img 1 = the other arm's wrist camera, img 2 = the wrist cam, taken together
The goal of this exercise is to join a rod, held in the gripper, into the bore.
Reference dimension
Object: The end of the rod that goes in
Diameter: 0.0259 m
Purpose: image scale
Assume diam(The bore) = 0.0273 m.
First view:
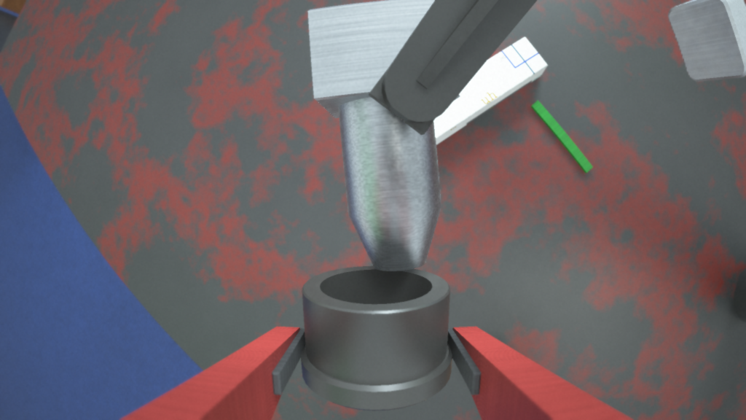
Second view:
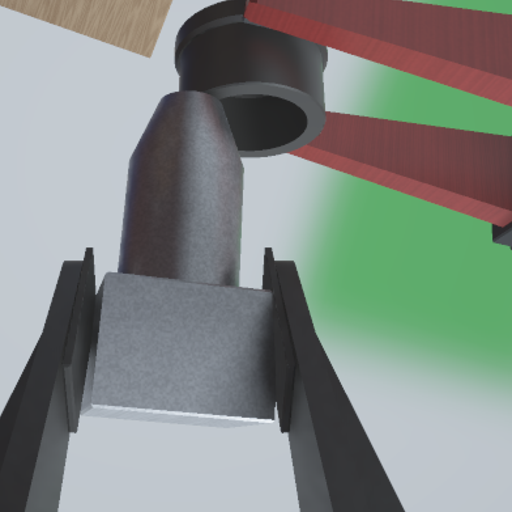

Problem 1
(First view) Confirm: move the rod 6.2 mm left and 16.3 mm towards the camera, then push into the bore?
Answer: Not yet. Swing the rod's rear end 5.1° right, pivoting on its tip. Then make that move, and push it straight in.
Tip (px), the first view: (399, 264)
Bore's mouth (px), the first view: (376, 284)
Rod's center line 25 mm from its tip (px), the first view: (391, 175)
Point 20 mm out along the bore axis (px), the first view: (375, 202)
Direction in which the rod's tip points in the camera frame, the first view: [0.09, 0.99, 0.11]
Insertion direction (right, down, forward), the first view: [0.00, 0.99, 0.13]
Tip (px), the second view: (190, 105)
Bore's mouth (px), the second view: (251, 124)
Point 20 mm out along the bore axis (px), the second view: (251, 199)
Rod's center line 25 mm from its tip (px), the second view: (183, 207)
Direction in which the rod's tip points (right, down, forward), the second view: [0.07, -0.92, 0.38]
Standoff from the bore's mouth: 0.8 mm
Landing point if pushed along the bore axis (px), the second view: (190, 102)
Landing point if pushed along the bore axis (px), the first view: (399, 267)
